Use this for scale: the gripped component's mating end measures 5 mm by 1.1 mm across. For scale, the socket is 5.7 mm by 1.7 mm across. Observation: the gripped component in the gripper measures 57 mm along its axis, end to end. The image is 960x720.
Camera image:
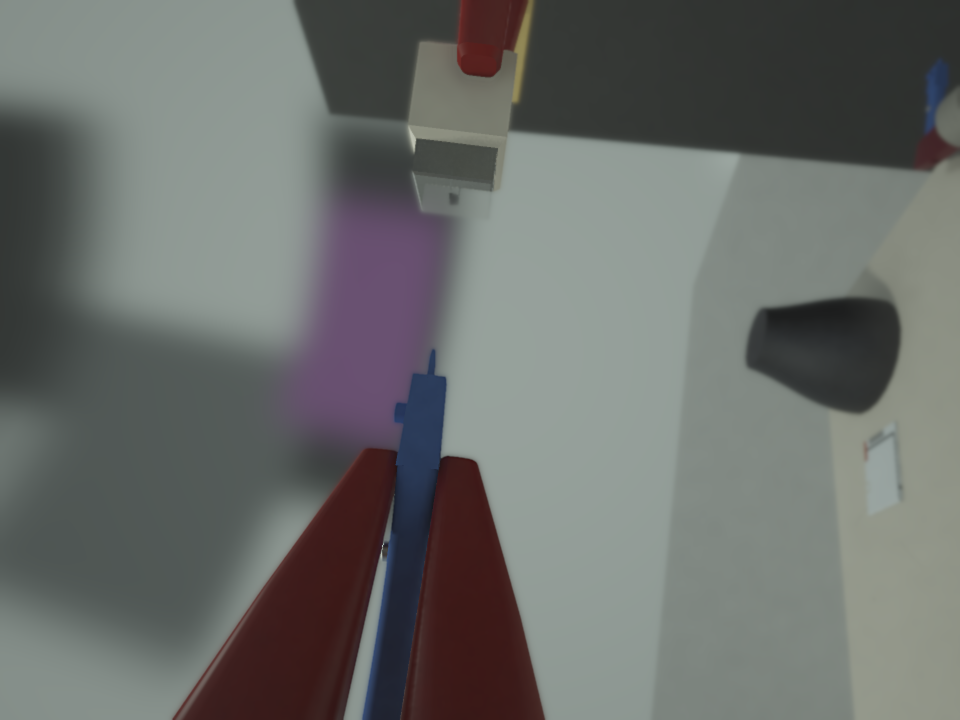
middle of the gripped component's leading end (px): (434, 350)
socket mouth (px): (453, 199)
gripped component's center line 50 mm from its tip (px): (392, 667)
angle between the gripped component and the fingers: 35°
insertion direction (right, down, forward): [0.12, -0.99, 0.11]
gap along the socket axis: 28 mm
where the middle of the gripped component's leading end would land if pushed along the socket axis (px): (453, 199)
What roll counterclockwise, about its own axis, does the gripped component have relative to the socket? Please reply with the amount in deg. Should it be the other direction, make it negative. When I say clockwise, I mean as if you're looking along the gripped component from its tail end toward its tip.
0
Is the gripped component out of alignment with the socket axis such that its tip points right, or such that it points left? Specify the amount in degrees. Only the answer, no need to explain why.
0°
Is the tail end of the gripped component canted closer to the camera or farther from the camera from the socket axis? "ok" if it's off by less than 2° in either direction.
closer
